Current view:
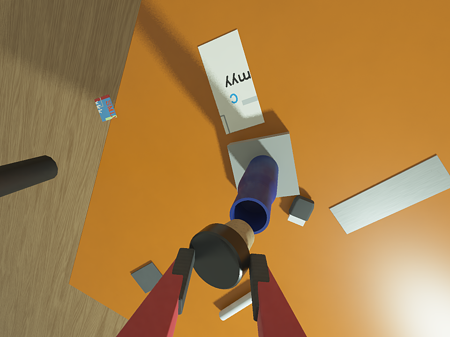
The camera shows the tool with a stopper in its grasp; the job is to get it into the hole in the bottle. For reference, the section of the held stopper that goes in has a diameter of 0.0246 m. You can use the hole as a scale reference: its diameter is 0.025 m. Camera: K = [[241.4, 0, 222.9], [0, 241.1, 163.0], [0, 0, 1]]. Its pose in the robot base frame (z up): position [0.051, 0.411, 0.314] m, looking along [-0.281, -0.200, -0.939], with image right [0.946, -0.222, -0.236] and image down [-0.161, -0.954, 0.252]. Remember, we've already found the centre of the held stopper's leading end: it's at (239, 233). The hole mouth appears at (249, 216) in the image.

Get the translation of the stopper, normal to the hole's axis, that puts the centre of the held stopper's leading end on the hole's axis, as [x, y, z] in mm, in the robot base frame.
[4.7, 3.2, 0.0]
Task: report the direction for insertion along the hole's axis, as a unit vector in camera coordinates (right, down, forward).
[0.24, -0.25, 0.94]
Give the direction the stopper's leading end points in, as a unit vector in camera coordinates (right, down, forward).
[0.50, -0.21, 0.84]
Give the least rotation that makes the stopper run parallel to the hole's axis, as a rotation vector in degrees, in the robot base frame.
[5, 16, 0]
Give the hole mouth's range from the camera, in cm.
17.9 cm
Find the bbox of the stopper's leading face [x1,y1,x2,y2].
[225, 219, 254, 248]
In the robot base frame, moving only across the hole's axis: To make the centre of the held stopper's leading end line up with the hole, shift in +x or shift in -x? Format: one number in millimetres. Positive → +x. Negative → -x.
4.7
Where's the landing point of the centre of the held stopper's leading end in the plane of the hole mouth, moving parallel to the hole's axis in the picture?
(243, 221)
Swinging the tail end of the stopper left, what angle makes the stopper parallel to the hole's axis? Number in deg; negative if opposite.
-16
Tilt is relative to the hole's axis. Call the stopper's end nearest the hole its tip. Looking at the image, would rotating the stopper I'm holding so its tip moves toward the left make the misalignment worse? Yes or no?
No
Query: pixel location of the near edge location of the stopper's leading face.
(243, 220)
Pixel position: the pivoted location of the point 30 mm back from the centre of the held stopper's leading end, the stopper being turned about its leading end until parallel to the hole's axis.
(230, 262)
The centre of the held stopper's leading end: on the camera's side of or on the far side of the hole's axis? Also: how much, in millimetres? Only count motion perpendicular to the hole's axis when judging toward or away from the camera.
Far side, 5.0 mm
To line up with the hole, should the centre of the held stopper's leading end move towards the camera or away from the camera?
Towards
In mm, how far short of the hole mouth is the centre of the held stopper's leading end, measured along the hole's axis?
17.7 mm
